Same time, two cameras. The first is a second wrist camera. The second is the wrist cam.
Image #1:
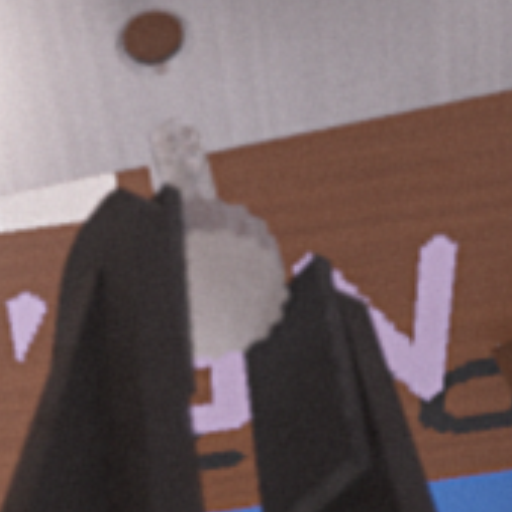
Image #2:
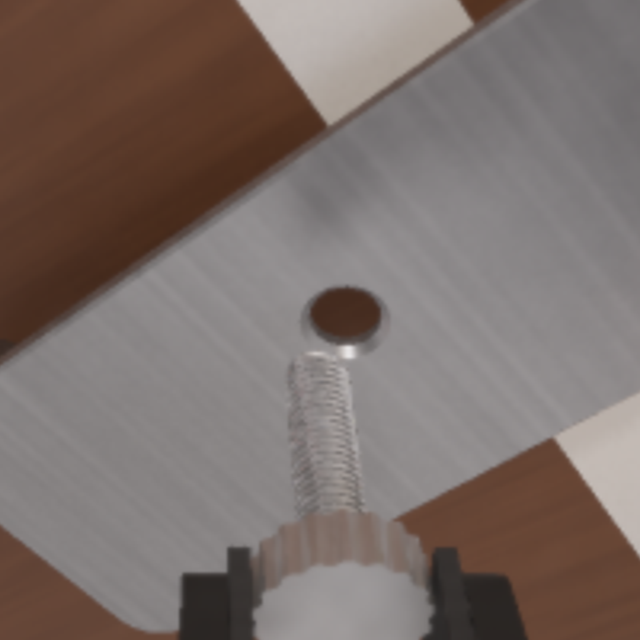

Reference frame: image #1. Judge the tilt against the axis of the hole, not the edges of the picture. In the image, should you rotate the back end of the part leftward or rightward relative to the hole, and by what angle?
Rightward, 1.7°
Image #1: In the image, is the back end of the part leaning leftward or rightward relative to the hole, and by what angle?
Leftward, 1.7°
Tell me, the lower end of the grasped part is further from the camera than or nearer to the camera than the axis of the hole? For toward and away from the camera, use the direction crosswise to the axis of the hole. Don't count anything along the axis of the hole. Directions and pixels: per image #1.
Further
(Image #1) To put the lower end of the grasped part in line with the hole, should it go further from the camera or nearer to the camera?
Nearer
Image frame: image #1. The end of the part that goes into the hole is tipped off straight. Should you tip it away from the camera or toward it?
toward
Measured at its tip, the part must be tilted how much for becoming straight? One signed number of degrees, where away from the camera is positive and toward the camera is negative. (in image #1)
-6.1°
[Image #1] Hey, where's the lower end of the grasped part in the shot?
(173, 141)
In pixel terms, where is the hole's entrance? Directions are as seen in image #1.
(154, 42)
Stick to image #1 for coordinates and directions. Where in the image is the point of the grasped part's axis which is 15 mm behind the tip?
(193, 232)
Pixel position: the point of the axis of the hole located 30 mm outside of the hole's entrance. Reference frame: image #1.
(211, 239)
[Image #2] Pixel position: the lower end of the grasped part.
(316, 373)
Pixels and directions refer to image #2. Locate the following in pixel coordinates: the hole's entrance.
(345, 322)
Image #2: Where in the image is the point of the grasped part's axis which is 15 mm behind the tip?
(331, 520)
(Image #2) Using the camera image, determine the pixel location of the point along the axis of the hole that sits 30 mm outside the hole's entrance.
(340, 590)
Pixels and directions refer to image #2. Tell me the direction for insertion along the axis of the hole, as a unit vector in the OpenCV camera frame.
[0.08, -0.70, 0.71]
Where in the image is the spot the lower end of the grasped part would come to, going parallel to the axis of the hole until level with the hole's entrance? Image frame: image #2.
(319, 288)
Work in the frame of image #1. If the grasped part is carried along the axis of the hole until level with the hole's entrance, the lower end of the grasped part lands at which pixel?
(156, 78)
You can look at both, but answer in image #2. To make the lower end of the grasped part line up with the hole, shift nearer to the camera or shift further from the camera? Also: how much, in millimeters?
3.4 mm further
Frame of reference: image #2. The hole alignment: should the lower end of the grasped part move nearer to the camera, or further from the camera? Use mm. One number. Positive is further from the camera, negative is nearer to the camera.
3.4
